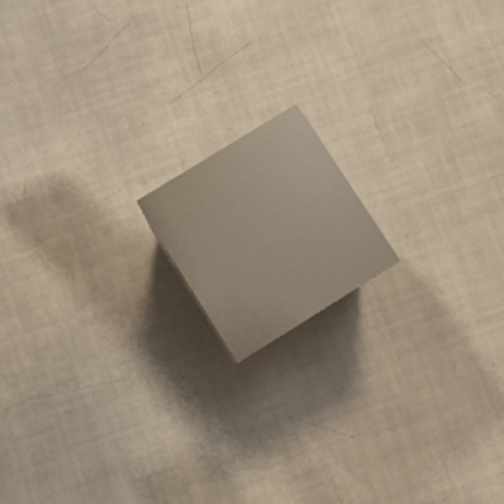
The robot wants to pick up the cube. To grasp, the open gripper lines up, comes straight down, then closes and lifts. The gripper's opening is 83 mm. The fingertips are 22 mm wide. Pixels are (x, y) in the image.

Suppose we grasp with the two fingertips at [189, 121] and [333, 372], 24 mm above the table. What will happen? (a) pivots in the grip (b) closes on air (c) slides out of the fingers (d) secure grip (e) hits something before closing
d
